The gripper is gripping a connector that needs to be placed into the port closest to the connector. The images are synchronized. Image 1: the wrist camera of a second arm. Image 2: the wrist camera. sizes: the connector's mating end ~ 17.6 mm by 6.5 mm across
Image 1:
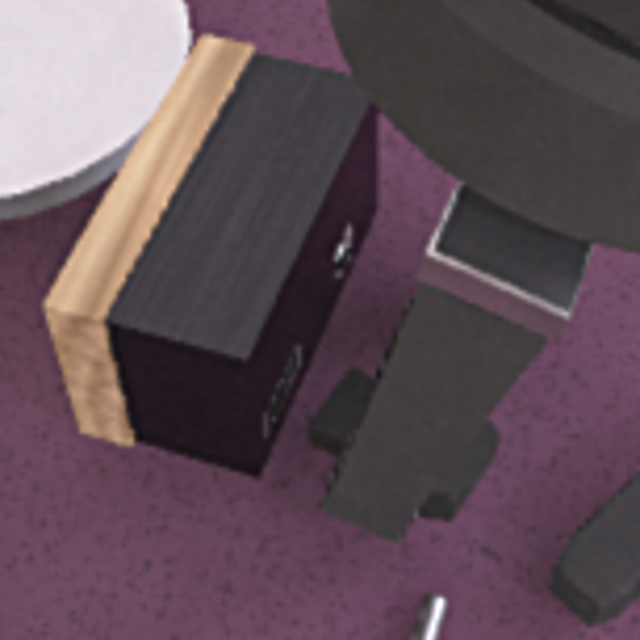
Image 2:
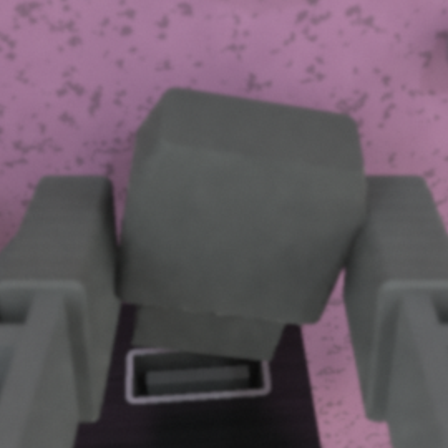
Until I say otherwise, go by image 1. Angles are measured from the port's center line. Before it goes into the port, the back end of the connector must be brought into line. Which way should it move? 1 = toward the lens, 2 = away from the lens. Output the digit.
2
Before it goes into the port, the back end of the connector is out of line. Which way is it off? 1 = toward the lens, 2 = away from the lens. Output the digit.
1
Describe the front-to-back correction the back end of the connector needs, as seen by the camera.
Leaning away from the camera
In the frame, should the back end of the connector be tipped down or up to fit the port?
up
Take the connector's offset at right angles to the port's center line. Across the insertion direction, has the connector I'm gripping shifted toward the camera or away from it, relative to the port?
It has shifted toward the camera.
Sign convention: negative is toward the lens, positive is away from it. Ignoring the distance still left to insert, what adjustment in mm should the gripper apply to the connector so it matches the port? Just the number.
1.7
